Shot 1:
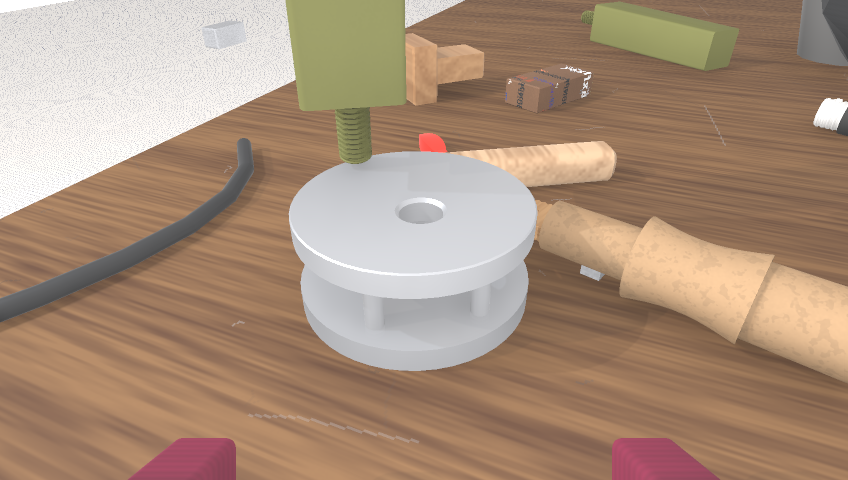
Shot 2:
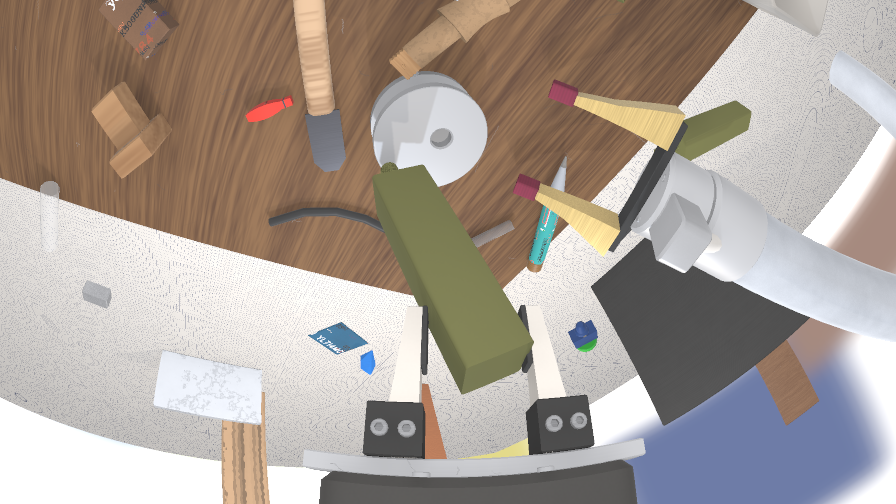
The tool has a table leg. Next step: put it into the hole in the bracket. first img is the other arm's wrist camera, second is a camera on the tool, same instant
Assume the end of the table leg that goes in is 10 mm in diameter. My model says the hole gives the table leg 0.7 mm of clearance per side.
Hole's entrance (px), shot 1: [420, 210]
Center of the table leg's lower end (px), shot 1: [355, 155]
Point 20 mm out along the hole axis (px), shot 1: [420, 136]
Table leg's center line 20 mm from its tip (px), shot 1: [351, 92]
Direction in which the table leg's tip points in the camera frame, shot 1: [-0.02, 0.74, 0.67]
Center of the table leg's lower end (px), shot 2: [388, 169]
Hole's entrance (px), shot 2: [441, 138]
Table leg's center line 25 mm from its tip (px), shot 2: [401, 194]
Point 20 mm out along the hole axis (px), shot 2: [450, 156]
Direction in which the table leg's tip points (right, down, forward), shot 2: [-0.38, -0.69, 0.62]
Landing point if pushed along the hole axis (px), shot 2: [387, 166]
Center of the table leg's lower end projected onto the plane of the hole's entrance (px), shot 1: [356, 164]

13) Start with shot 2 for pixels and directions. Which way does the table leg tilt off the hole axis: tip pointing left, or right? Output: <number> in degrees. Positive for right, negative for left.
-8.8

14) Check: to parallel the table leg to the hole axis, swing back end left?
Yes

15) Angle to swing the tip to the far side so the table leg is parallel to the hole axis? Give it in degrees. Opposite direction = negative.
2.2

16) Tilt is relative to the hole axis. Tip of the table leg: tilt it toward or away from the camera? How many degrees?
Away, 2.2°

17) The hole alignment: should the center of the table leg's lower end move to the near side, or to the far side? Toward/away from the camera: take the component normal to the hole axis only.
Near side
